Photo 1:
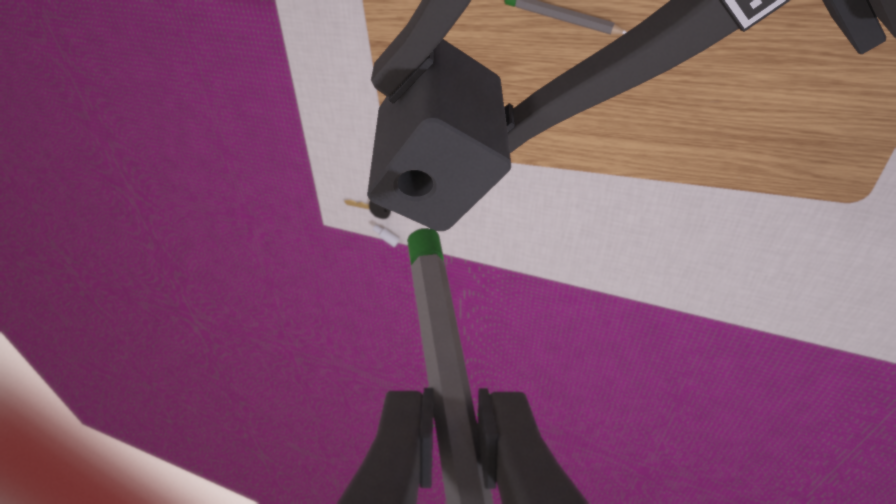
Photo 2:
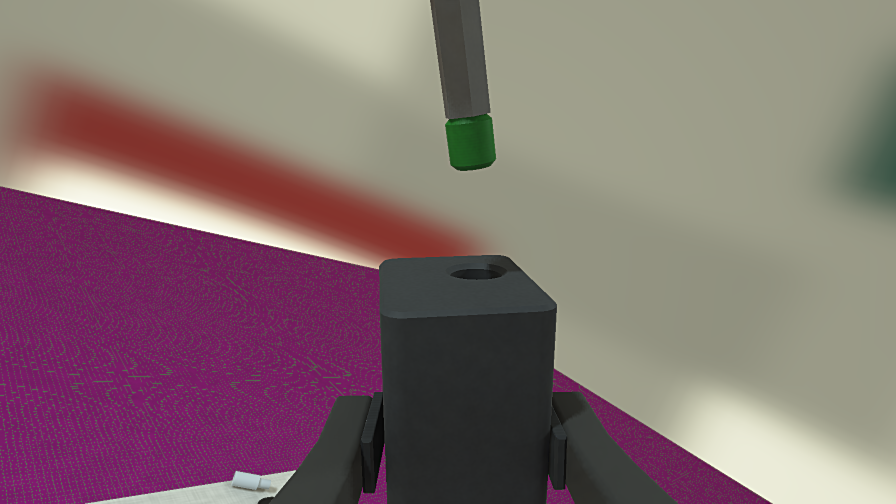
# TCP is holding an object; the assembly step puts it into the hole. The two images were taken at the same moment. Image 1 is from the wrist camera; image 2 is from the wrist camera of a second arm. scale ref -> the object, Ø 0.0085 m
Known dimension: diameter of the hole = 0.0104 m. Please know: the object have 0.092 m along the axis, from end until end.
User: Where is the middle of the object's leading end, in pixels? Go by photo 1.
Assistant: (422, 236)
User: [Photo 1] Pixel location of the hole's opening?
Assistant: (415, 186)
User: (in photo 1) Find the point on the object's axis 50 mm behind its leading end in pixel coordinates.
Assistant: (456, 426)
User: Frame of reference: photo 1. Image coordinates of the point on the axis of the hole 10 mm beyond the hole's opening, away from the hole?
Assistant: (413, 211)
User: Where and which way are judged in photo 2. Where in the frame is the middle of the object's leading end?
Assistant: (473, 167)
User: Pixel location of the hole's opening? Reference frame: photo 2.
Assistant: (476, 270)
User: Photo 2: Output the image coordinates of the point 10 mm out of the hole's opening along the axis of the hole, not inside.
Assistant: (476, 221)
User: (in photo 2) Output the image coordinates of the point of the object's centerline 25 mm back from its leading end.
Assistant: (456, 18)
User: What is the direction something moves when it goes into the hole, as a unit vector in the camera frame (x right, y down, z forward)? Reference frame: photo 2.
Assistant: [0.01, 0.97, 0.25]
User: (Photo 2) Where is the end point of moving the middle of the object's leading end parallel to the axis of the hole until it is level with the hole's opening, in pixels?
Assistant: (472, 275)
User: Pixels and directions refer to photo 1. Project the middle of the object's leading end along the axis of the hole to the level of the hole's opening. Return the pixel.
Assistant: (424, 181)
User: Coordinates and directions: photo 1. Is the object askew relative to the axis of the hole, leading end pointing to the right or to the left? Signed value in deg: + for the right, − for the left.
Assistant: -9
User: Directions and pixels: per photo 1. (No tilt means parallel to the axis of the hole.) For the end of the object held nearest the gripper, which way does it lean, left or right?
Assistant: right
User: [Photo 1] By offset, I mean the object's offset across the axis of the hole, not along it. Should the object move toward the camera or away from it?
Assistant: away
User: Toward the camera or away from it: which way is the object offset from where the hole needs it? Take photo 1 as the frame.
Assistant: Toward
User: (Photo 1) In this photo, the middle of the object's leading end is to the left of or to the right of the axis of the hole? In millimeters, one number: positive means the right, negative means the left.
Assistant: 2.7
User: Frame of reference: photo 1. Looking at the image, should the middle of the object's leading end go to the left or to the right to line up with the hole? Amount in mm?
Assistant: Left, 2.7 mm
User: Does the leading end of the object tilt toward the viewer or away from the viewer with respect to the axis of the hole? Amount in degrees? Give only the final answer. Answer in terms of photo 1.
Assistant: Toward, 1 deg
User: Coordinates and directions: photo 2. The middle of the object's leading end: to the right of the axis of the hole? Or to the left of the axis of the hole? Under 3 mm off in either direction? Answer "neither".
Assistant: neither
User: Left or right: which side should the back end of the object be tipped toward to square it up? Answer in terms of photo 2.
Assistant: Right
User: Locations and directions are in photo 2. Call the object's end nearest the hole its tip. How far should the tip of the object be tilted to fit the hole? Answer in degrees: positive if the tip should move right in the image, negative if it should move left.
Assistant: -7°
